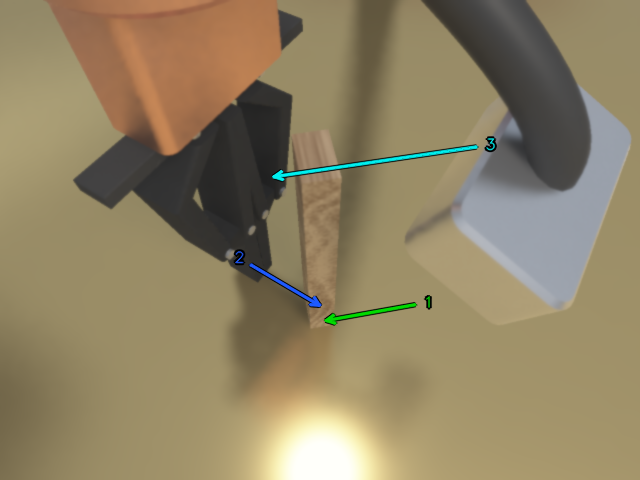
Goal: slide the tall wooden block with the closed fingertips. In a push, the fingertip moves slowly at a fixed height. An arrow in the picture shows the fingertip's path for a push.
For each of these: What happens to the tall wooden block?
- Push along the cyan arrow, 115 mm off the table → It starts to tip over.
